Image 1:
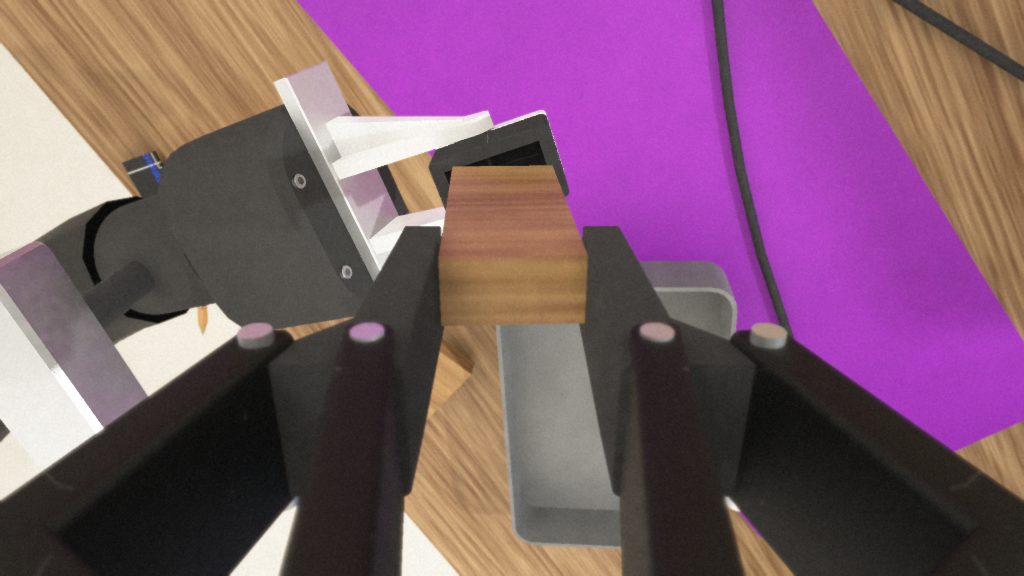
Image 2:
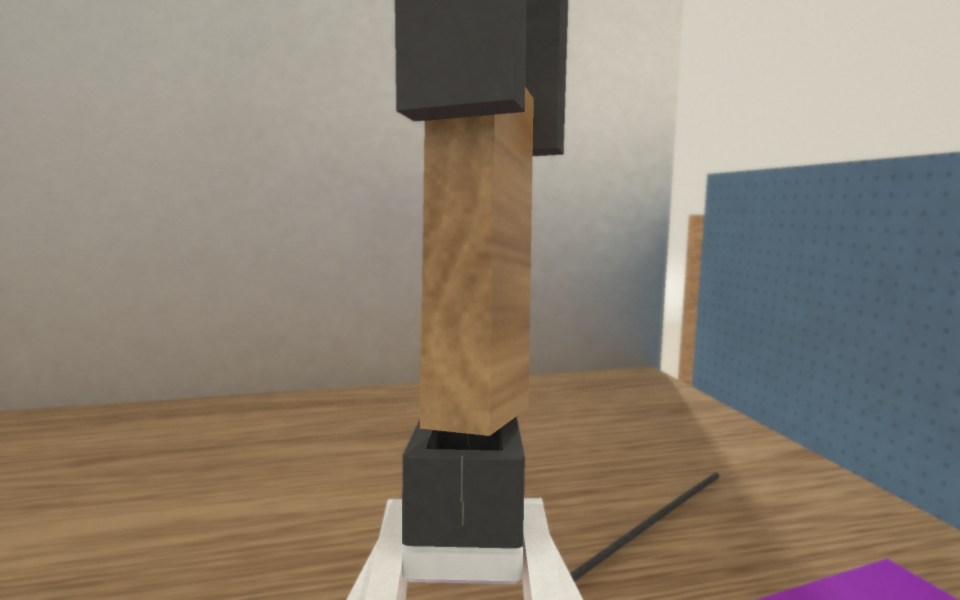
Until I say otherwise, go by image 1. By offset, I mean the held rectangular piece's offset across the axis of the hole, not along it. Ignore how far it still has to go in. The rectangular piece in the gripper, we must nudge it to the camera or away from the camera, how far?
To the camera, 2.3 mm.

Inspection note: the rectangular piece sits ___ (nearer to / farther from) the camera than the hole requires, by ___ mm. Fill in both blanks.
Farther from, 2.3 mm

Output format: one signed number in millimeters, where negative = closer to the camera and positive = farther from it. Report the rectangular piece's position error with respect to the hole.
2.3

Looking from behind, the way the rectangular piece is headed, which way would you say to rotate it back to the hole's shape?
Counterclockwise.

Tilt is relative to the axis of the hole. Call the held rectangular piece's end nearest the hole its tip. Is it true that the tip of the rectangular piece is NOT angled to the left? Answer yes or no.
no

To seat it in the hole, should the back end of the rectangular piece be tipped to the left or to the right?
left

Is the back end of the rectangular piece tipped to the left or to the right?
right

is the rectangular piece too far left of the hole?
no

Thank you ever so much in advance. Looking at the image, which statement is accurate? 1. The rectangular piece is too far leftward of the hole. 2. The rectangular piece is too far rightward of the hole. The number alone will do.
2
